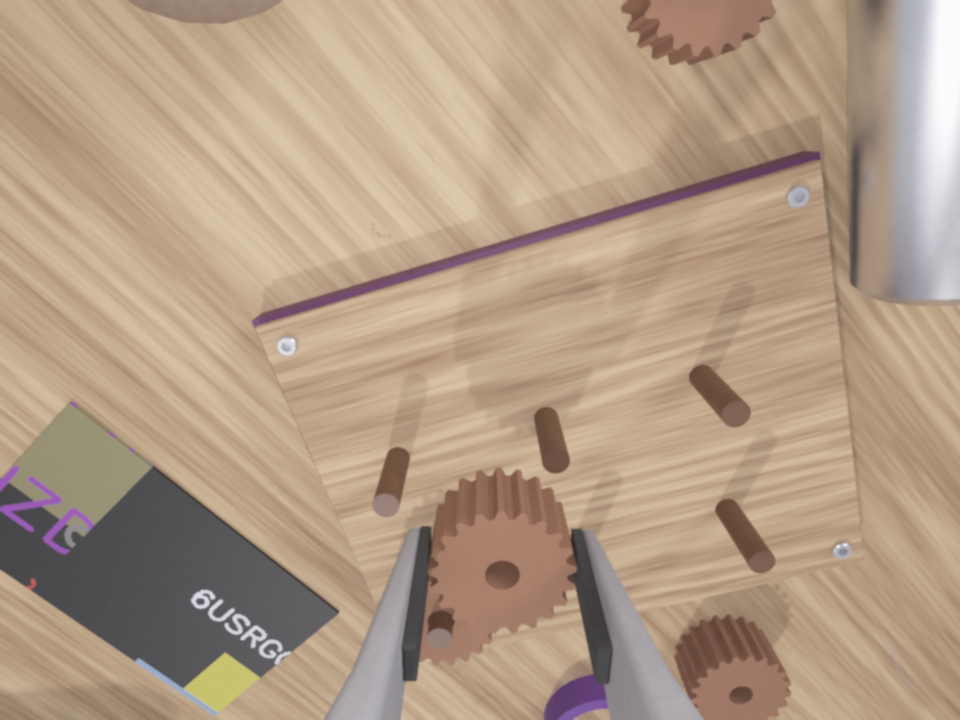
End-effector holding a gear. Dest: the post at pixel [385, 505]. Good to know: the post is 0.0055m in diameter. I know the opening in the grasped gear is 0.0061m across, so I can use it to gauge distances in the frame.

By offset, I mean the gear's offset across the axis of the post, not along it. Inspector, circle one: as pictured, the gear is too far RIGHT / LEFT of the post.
Right
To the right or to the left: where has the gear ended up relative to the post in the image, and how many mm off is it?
To the right, 23 mm
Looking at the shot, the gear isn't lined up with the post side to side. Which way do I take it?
Left
